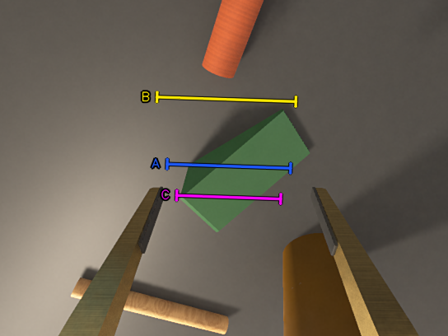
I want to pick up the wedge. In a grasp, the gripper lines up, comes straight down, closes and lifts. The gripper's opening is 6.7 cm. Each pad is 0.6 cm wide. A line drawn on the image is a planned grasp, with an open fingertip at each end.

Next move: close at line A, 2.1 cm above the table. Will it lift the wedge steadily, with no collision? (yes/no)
no
